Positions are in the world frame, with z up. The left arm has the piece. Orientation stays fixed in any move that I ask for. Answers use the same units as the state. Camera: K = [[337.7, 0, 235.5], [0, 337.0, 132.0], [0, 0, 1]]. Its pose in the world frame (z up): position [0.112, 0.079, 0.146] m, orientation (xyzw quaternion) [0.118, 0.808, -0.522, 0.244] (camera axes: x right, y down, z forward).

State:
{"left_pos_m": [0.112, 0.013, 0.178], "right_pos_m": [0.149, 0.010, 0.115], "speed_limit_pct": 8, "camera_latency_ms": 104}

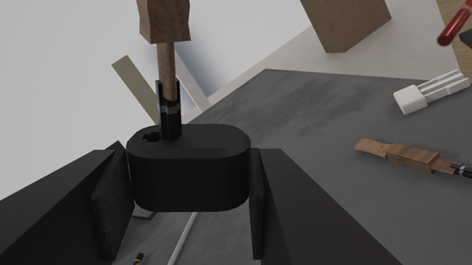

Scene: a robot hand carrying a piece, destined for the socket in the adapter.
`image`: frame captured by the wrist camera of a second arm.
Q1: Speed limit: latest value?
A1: 8%

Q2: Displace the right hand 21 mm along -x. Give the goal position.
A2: [0.128, 0.010, 0.115]
